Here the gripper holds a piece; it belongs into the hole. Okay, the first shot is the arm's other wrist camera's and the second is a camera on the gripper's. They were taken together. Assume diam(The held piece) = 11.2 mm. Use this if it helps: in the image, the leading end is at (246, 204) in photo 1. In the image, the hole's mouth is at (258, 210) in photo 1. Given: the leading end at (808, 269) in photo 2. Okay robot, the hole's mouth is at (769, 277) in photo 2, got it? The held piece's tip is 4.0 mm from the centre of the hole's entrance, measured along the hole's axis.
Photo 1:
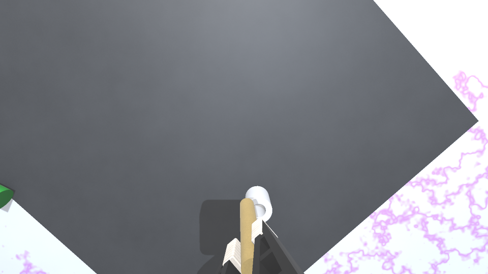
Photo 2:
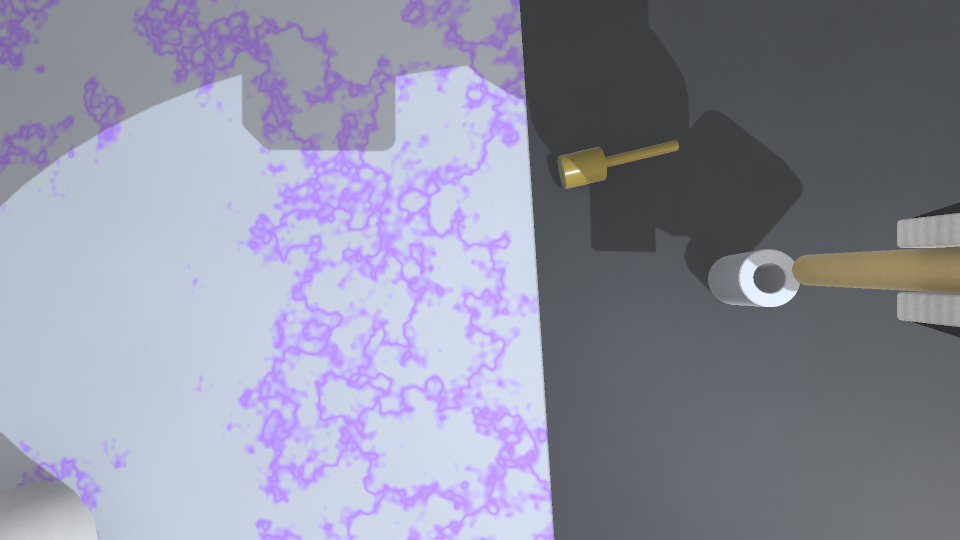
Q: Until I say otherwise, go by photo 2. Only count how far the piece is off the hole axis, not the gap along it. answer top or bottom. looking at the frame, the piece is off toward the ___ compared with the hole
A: top
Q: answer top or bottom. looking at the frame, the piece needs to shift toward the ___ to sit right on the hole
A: bottom
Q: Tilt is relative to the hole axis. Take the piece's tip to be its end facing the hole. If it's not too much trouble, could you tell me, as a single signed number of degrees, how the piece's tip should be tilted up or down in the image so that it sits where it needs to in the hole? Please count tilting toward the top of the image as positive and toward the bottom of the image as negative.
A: -2.8°
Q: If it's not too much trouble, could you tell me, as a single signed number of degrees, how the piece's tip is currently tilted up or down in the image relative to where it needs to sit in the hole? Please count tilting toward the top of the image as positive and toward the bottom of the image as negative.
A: +2.8°
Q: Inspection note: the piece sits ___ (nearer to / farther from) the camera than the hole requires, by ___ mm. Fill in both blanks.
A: Farther from, 11.5 mm
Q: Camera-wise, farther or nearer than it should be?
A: Farther
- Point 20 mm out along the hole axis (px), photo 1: (260, 223)
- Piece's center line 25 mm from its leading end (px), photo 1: (248, 219)
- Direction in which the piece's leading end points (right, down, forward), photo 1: [-0.03, -0.08, 1.00]
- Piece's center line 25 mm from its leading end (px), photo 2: (860, 269)
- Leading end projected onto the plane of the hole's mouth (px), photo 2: (801, 270)
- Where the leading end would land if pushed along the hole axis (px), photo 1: (246, 202)
